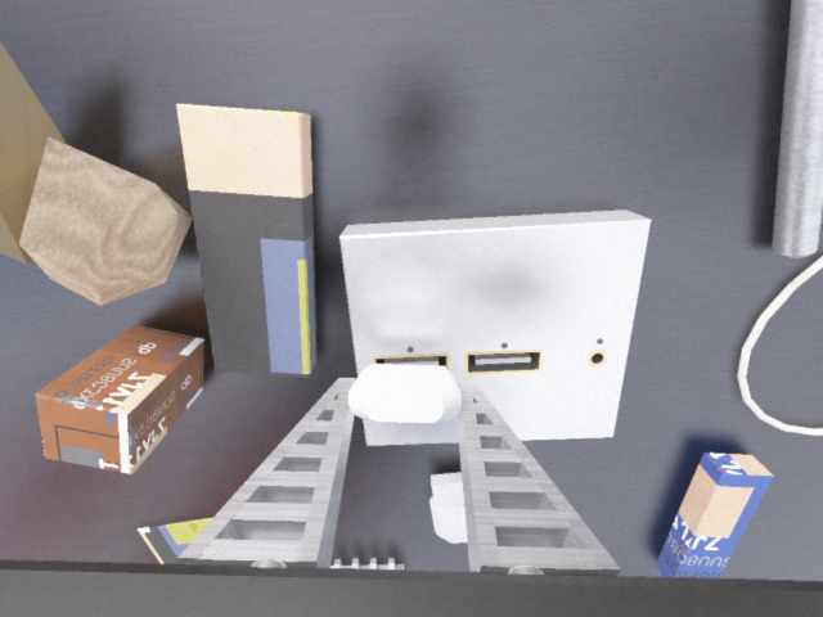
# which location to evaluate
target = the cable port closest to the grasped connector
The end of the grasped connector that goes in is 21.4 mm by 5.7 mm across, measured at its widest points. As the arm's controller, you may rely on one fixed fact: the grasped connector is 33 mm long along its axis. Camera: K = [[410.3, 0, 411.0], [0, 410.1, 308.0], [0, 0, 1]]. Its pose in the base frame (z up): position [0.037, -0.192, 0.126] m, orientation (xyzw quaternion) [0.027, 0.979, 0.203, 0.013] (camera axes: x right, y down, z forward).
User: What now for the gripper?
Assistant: Swing the grasped connector's rear end 20.7° to the far side, pivoting on its tip. Turn it 4.3° counterclockwise, as seen from its rear end. Move the grasped connector 1.0 mm right and 3.1 mm to the far side. Then slide it straight in.
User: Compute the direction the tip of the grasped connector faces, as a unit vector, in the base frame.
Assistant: [0.02, 0.35, -0.94]
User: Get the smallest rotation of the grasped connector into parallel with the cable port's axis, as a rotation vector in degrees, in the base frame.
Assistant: [-21, 1, 0]
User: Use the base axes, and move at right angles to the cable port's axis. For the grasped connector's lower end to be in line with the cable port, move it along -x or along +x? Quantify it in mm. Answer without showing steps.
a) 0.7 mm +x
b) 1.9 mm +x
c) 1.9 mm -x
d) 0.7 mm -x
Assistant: d
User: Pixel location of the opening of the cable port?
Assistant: x=411, y=366
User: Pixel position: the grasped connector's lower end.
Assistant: x=407, y=374
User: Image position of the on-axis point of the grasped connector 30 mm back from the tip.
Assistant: x=404, y=403
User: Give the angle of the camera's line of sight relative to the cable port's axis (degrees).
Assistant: 31.5°
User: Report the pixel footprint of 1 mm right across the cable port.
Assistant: 3.2
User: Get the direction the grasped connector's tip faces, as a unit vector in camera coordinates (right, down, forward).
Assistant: [0.02, -0.05, 1.00]
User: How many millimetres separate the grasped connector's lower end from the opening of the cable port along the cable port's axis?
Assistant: 9.8 mm
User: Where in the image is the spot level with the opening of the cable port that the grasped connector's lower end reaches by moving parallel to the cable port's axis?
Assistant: x=408, y=357
